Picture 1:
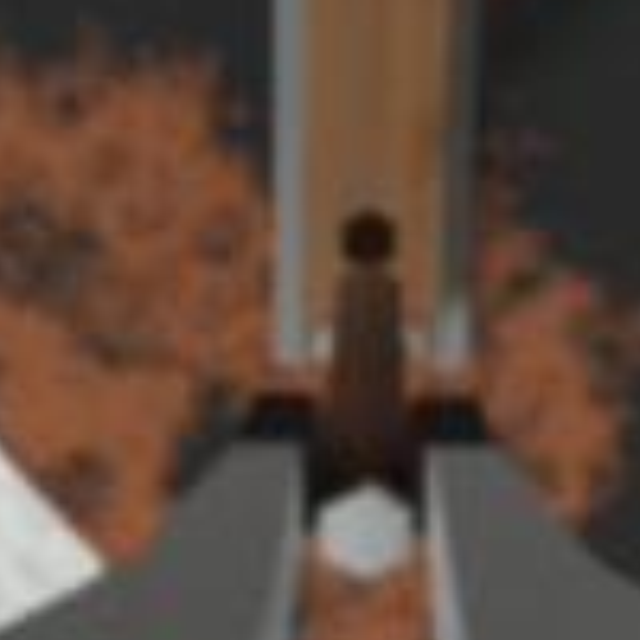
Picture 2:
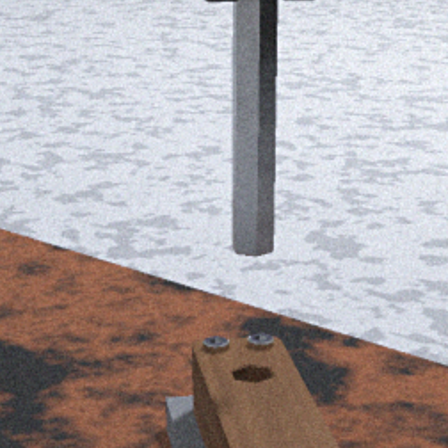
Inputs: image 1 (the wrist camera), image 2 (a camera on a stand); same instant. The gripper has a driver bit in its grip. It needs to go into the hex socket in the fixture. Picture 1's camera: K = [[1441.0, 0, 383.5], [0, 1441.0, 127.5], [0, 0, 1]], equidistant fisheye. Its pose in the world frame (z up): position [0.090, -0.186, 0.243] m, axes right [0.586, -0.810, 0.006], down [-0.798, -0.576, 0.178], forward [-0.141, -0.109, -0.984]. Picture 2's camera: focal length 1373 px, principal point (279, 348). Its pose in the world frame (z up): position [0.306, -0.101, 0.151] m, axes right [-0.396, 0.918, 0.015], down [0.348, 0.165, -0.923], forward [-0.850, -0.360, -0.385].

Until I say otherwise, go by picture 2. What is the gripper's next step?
It's lined up and straight, so slide it straight in.
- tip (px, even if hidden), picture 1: (369, 295)
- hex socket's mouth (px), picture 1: (369, 240)
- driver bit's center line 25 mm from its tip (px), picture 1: (368, 356)
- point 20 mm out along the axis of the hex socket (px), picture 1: (369, 276)
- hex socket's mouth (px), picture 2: (252, 373)
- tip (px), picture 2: (252, 250)
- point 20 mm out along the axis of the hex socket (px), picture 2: (252, 291)
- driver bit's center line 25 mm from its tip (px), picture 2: (253, 139)
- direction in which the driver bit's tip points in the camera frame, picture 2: [-0.02, 0.92, 0.38]
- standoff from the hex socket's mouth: 0.0295 m
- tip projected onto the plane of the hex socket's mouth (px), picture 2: (251, 373)
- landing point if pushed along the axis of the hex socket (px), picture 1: (370, 240)
